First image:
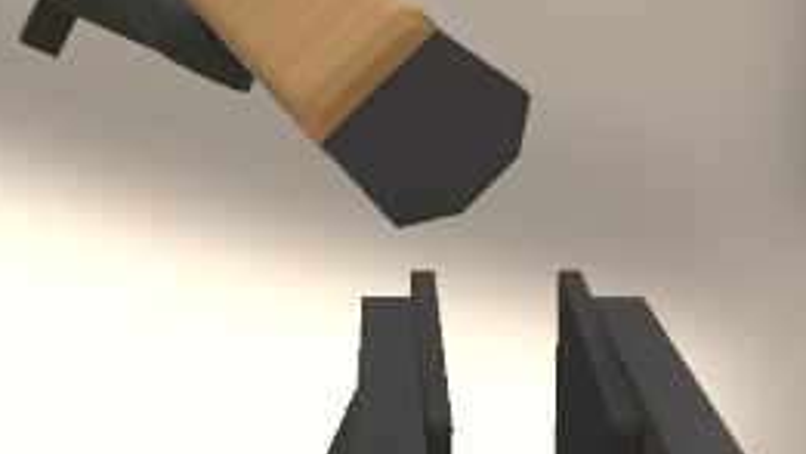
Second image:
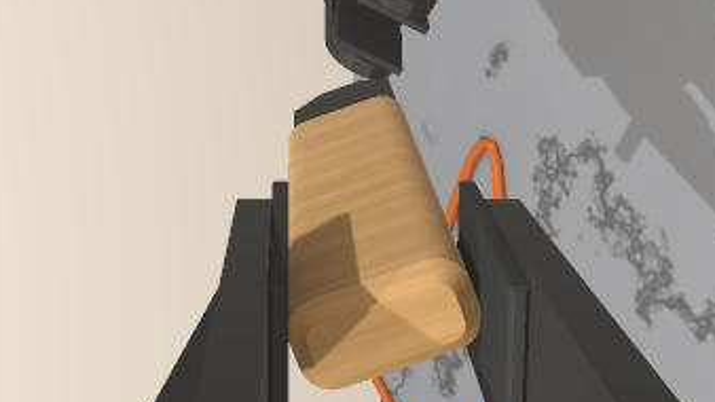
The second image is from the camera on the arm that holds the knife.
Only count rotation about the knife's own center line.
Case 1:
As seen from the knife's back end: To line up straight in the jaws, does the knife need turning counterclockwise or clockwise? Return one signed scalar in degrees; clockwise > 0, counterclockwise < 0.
20

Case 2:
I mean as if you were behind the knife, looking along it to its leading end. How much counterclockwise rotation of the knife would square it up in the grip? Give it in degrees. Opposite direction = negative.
-20

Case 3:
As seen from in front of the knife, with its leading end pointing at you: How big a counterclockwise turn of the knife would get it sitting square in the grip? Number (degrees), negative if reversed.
20

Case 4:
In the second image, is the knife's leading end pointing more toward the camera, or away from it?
Away
